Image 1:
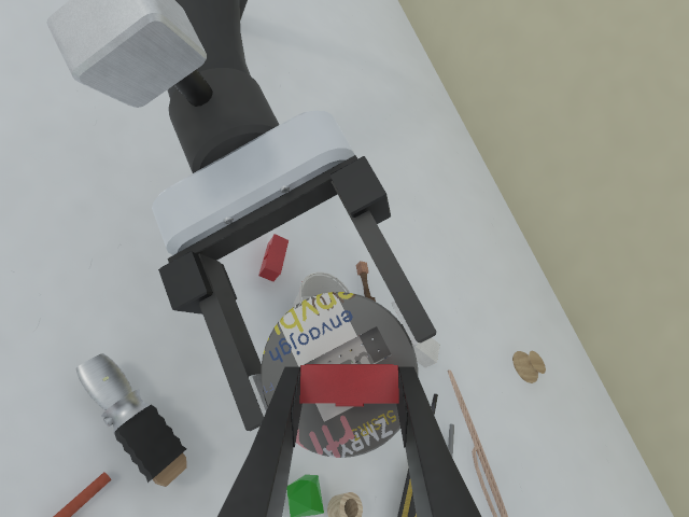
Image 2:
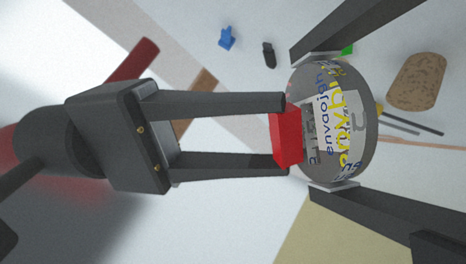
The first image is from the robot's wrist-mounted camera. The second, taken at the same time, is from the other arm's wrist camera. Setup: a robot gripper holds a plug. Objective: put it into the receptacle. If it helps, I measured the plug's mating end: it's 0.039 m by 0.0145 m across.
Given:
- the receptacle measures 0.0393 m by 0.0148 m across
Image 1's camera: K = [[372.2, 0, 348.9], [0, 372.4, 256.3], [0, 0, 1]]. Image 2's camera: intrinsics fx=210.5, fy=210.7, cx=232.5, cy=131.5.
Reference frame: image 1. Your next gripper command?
Swing the plug's rear end 8.1 degrees to the left and 4.2 degrees toward the bottom of the picture, pivoting on its leading end. Twist it 26.9 degrees anticlockwise, as seen from its rear end. Move the plug 1.7 mm to the left and 8.6 mm toward the top of the picture. Then guide it straight in.
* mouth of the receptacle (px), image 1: (347, 359)
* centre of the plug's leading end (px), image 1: (349, 380)
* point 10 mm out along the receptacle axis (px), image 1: (343, 362)
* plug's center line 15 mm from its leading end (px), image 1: (349, 384)
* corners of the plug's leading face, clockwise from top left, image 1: (306, 364), (391, 364), (392, 397), (306, 397)
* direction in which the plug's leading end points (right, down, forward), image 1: [0.00, 0.23, 0.97]
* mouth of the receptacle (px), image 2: (310, 134)
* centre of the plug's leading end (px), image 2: (296, 132)
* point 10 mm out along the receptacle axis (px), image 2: (295, 136)
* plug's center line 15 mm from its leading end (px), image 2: (275, 138)
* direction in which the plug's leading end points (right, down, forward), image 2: [0.95, -0.29, 0.15]
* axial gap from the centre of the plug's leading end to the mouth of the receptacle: 4.8 mm
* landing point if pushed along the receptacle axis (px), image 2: (303, 131)
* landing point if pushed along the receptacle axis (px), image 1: (350, 378)
